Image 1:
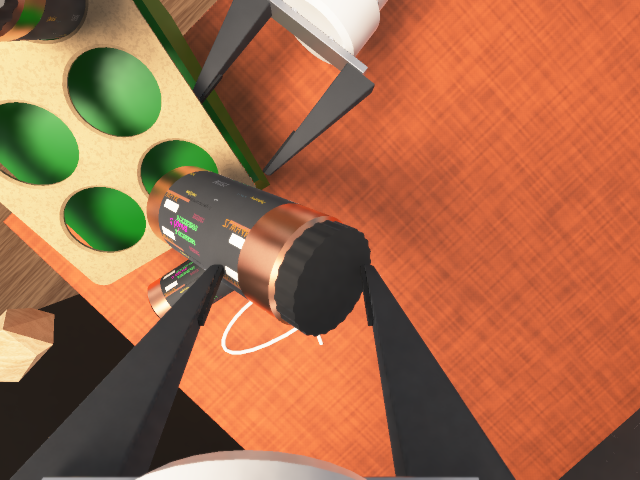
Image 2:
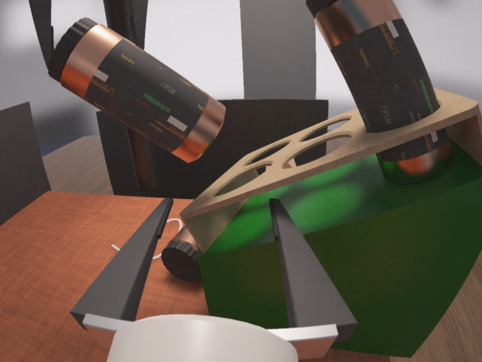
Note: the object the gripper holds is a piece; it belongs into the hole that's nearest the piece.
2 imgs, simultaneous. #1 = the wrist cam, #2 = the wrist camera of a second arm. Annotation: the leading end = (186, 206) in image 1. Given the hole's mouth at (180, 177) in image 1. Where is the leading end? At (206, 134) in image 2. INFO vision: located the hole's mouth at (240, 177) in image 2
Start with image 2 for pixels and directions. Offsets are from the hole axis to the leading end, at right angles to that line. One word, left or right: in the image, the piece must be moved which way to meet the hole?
right
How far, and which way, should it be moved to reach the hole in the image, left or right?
8.0 mm right
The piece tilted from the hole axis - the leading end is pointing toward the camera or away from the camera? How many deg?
19.3° away
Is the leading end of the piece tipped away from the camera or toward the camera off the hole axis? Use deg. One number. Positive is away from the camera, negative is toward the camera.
19.3
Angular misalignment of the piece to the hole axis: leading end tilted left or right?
Right
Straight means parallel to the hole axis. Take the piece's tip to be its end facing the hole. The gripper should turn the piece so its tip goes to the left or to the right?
So the tip goes to the left.
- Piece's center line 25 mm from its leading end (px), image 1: (206, 216)
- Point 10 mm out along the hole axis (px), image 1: (179, 182)
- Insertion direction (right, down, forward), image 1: [-0.24, -0.48, 0.84]
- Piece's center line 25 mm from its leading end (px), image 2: (181, 118)
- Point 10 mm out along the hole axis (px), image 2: (234, 167)
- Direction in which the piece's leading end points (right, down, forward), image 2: [0.75, 0.47, 0.47]
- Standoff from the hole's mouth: 46.0 mm
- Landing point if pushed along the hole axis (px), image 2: (232, 182)
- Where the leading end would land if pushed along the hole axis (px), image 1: (190, 182)
